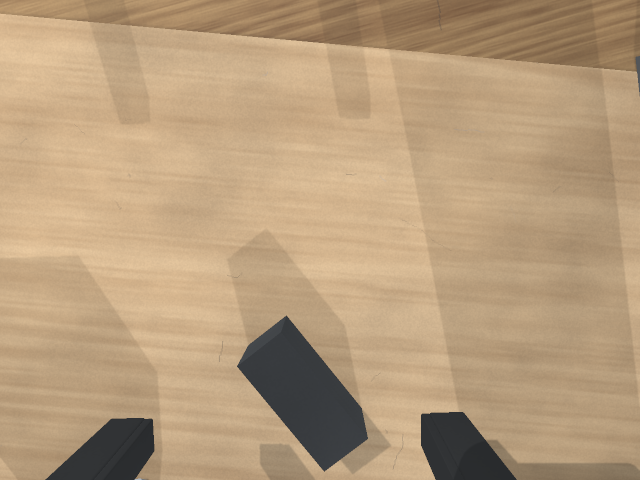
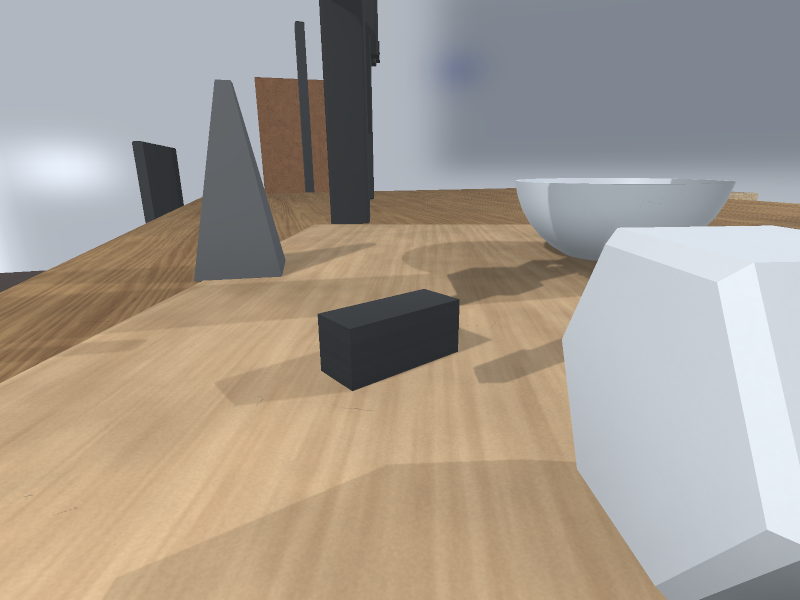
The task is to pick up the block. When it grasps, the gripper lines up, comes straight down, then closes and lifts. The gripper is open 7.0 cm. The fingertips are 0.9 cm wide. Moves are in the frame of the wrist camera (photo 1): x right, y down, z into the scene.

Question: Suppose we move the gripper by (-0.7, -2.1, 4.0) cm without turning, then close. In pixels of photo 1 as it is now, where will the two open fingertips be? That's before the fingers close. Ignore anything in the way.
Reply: (181, 323) and (371, 319)

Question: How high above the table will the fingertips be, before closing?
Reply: 1.6 cm

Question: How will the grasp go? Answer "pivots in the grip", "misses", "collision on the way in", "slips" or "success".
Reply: slips
